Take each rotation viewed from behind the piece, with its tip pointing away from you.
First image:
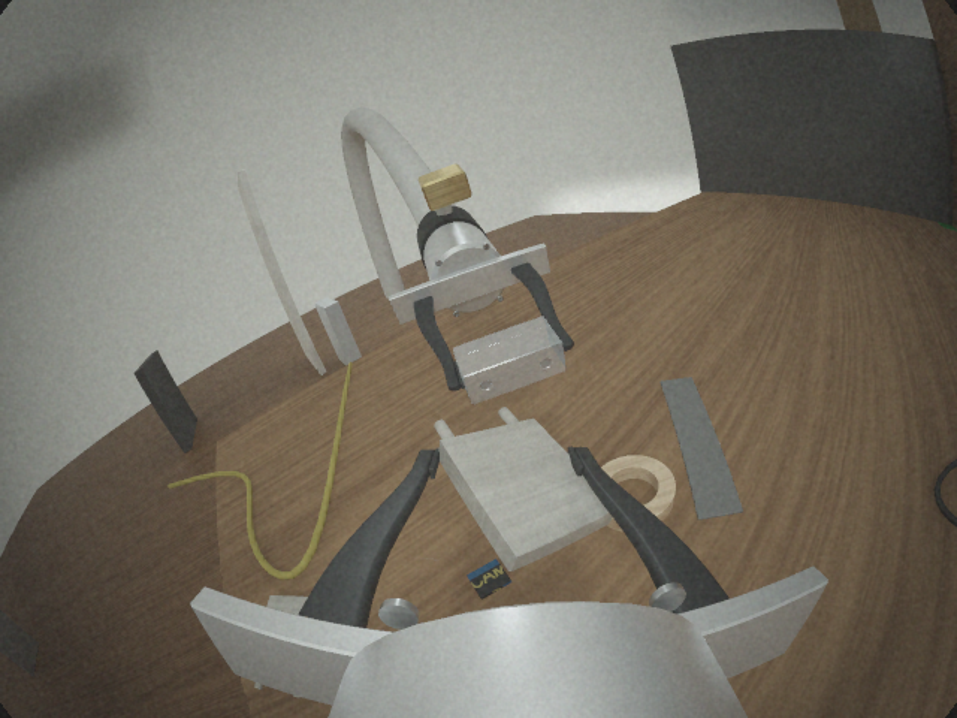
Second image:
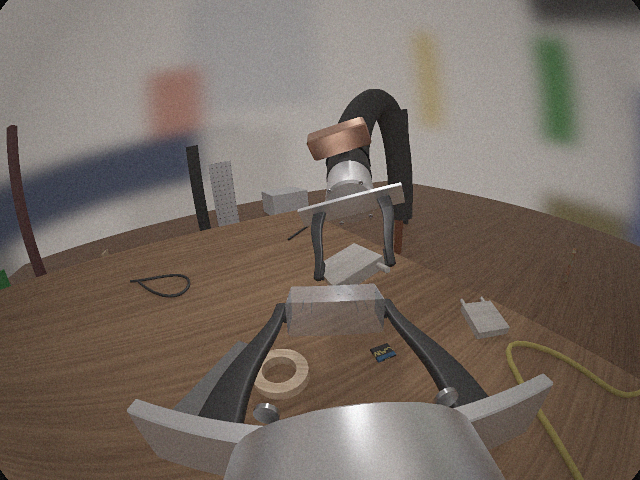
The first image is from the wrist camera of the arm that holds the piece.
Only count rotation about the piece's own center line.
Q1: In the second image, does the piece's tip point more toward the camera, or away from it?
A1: Toward

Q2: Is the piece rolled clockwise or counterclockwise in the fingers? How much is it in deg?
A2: 10° clockwise
